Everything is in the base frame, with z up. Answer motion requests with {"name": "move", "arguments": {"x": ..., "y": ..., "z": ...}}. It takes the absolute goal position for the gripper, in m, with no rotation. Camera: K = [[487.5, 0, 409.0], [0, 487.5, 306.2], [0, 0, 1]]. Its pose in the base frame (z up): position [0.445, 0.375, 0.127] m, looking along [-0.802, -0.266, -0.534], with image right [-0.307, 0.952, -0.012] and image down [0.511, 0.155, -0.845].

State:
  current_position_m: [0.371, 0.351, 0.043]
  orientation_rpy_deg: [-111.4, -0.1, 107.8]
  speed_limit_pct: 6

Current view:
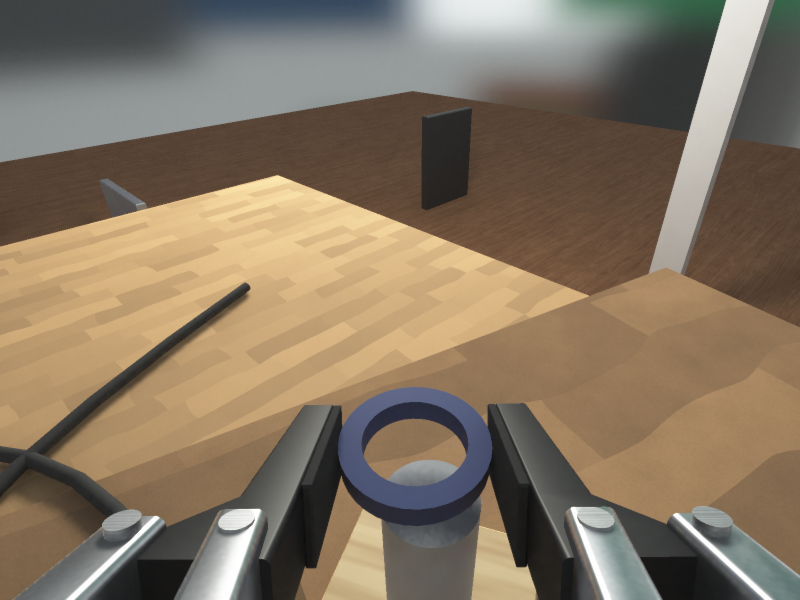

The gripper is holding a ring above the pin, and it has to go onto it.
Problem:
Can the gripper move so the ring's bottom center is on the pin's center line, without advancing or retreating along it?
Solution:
{"name": "move", "arguments": {"x": 0.376, "y": 0.356, "z": 0.043}}
